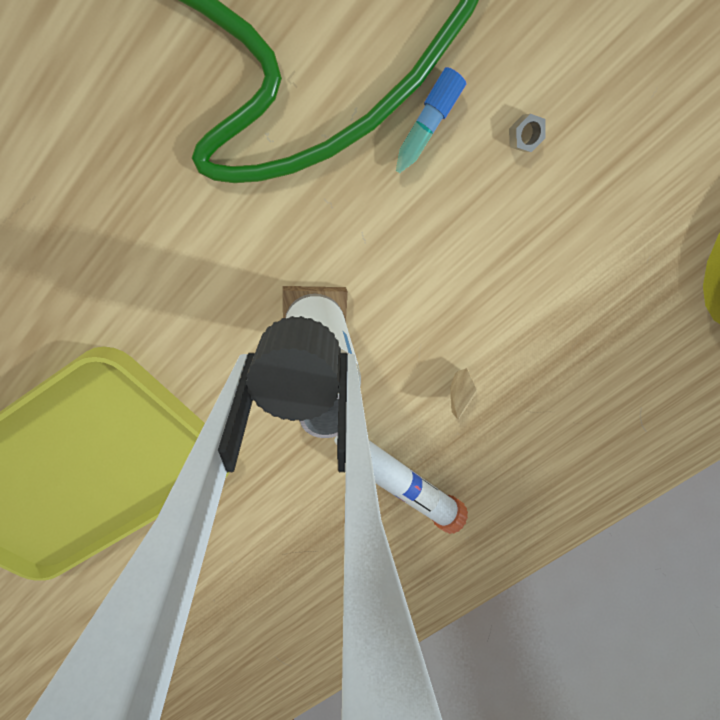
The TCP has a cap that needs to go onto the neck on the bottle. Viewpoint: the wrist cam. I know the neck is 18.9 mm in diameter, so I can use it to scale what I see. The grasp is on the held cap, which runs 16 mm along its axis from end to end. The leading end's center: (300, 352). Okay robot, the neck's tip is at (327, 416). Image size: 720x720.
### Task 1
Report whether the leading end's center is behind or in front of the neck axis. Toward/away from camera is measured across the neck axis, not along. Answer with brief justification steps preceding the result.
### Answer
Leading end at (300, 352), neck at (327, 416)
Gap along the axis ≈ 2.1 mm
Pushed straight on, it lands at (299, 349)
Its miss has a component of 69.8 px toward the viewer
Scale that way ≈ 2.69 px/mm
Offset = 69.8 / 2.69 = 25.9 mm
=> in front
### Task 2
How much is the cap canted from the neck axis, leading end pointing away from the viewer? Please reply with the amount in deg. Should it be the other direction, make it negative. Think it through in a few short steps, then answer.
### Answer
If it were straight, the cap would be seen about 28° from end-on
It's seen about 34° from end-on
Its tail end leans 34 - 28 = 6° away from the viewer, so its leading end points toward the viewer
=> -6
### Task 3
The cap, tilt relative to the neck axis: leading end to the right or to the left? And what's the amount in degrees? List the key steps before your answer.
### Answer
Leading end at (300, 352)
10 mm back along its center line: (295, 372)
If it were straight, that would be at (300, 370)
The difference has a component of 5.2 px to the left
At about 3.76 px/mm, that's 5.2 / 3.76 = 1.4 mm
Its tail end leans asin(1.4 / 10) = 8° that way, so its leading end points to the right
=> right, 8 deg
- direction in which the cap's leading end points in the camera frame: [0.00, -0.57, 0.82]
